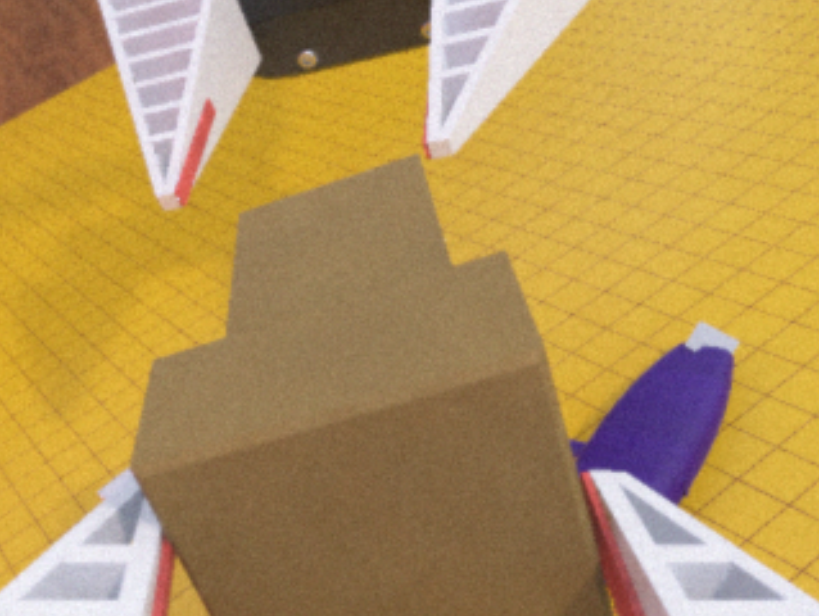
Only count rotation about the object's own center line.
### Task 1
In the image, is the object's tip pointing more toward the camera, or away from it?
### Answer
away
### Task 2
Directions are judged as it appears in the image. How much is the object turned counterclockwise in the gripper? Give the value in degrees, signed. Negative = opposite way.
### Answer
+20
